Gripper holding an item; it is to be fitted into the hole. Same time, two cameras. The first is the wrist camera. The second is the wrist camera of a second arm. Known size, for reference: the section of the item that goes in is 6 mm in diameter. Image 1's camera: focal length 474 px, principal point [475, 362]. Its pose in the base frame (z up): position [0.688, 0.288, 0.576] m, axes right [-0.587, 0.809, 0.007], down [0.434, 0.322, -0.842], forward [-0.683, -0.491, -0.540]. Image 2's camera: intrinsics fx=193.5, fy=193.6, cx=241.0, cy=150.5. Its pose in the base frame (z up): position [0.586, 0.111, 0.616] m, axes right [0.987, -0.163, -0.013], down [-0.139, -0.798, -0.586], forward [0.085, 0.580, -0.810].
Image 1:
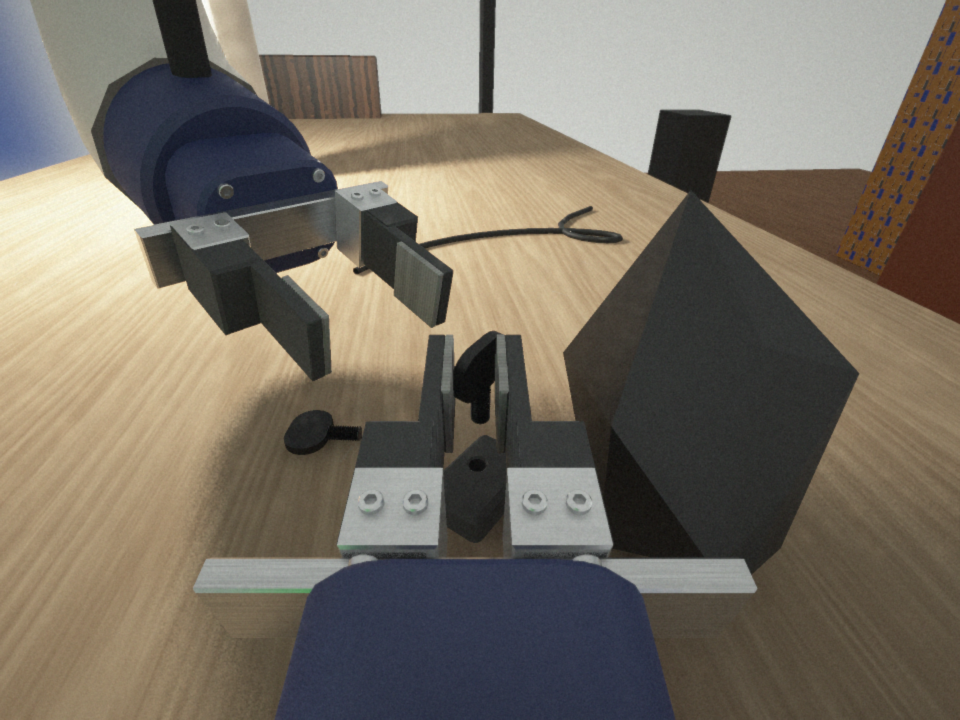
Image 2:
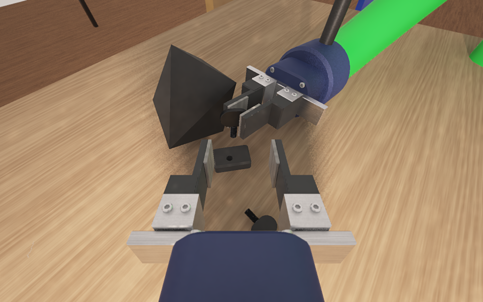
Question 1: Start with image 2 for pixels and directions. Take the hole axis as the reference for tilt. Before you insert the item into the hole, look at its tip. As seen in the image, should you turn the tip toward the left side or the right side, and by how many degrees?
The right side, 6 degrees
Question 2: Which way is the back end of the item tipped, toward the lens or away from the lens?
Away from the lens
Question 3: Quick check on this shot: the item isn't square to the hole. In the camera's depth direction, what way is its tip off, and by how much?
Toward the camera, 4°
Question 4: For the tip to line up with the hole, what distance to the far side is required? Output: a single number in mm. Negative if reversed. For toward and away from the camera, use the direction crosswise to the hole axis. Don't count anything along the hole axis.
-5
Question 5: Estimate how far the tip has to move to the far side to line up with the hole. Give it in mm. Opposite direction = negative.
-5
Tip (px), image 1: [480, 417]
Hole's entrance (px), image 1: [477, 463]
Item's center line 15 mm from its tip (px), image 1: [480, 381]
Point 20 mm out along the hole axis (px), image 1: [478, 419]
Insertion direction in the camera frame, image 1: [-0.01, 0.84, 0.54]
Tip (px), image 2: [233, 135]
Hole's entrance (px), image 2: [229, 157]
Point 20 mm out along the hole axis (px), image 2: [228, 145]
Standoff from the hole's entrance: 27 mm
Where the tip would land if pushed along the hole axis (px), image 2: [234, 153]
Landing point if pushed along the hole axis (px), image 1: [479, 479]
